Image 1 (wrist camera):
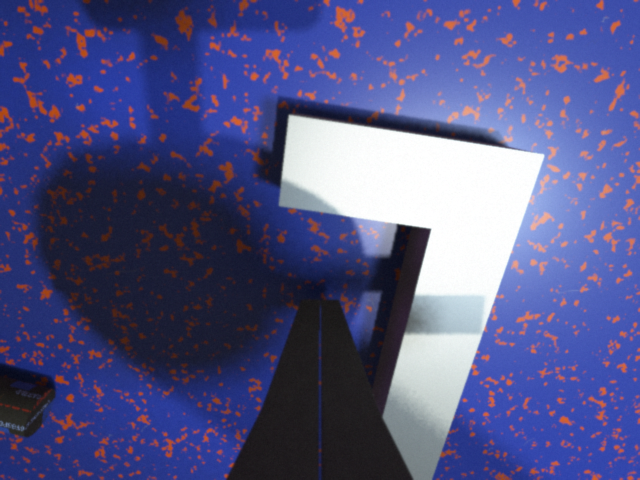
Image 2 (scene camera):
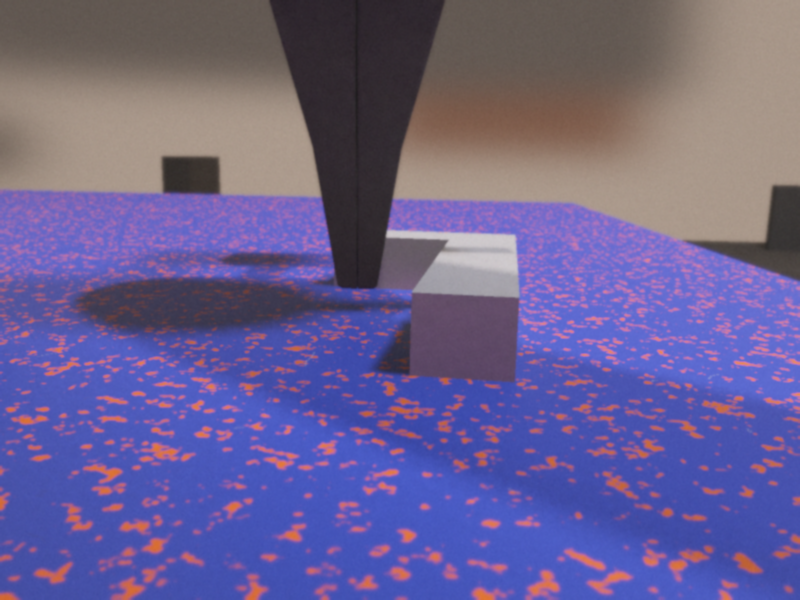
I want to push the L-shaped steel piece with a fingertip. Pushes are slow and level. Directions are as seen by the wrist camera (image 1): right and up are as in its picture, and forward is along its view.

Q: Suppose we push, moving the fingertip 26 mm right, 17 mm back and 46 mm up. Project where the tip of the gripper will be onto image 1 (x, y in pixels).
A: (414, 151)

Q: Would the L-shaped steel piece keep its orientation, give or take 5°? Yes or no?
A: No
